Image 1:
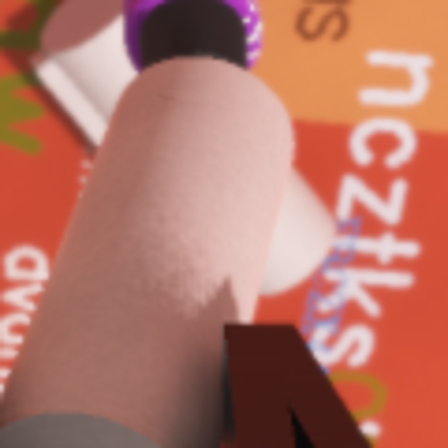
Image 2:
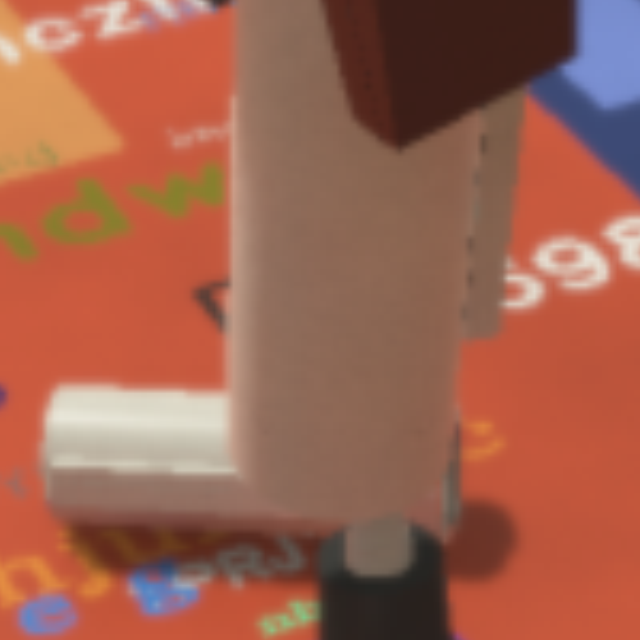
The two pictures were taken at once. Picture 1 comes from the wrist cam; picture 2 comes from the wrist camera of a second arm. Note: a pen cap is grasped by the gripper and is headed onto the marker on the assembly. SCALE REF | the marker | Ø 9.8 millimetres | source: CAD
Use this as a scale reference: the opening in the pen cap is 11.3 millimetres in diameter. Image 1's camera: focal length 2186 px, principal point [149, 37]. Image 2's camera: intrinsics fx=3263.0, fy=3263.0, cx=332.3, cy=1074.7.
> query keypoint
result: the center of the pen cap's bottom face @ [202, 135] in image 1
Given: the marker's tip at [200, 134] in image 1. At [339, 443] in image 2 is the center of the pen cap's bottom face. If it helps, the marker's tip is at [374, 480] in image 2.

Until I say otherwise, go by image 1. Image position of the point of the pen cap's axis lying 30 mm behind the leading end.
[129, 361]
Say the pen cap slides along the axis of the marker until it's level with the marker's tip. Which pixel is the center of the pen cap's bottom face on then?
[200, 109]
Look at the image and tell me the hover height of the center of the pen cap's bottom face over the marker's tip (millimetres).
4 mm
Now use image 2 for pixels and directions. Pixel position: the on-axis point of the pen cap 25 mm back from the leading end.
[355, 143]
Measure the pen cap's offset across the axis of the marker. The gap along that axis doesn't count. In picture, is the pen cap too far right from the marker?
No
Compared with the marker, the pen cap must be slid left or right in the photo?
Right
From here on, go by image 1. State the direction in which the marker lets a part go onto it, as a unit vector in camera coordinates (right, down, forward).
[-0.02, -0.50, 0.86]
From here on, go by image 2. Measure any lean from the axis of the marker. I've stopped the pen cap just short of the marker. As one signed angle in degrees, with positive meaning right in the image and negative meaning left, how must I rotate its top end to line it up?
-6°
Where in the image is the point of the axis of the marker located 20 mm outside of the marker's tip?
[356, 216]
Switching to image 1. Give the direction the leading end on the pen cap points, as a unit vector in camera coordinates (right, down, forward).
[0.19, -0.49, 0.85]
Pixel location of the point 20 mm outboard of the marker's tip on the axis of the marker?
[211, 277]
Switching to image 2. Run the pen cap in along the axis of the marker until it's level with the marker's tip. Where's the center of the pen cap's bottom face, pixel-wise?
[343, 493]
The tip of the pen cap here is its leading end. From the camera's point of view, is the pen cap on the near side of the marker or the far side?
The near side.
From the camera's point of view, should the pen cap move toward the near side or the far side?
Toward the far side.
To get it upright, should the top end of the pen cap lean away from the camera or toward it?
away
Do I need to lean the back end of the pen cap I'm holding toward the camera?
No.
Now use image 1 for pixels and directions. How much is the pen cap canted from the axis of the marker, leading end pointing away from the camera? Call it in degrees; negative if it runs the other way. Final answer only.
1
